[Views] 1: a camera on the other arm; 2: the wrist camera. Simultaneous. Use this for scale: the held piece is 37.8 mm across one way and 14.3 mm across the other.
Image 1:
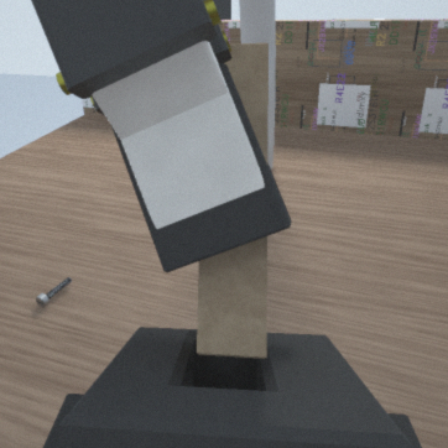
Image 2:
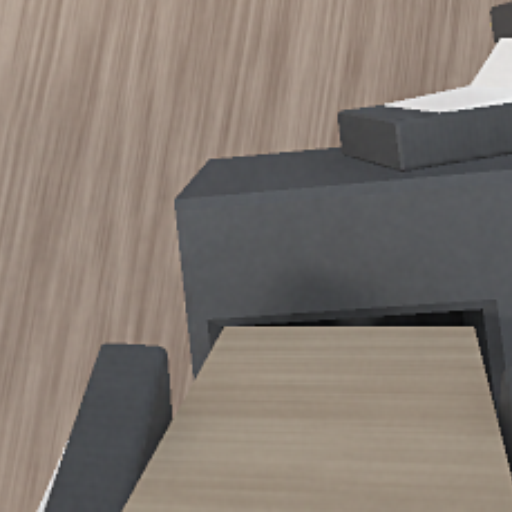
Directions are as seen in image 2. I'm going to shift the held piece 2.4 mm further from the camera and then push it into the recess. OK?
No. Tilt the held piece's tail end 4 deg to the right, pivoting on its leading end. Roll it 2 deg anticlockwise, as seen from its tail end. Then make that move, and guide it straight in.

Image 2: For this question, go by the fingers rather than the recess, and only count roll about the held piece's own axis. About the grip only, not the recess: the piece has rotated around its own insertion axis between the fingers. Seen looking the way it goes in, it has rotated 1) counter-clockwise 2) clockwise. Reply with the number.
1

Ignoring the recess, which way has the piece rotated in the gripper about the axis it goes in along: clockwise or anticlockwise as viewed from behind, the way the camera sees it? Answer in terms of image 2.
anticlockwise

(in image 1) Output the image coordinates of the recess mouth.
(224, 355)

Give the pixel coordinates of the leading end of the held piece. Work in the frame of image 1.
(234, 340)

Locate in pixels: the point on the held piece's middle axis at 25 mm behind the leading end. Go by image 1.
(235, 237)

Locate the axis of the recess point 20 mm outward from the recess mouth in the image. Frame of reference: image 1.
(225, 272)

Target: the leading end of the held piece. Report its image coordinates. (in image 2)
(349, 373)

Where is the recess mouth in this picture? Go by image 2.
(357, 380)

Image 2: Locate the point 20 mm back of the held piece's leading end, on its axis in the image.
(341, 435)

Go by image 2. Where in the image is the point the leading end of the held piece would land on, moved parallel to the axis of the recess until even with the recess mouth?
(349, 364)

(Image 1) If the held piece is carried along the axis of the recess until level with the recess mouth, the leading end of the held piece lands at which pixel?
(234, 354)
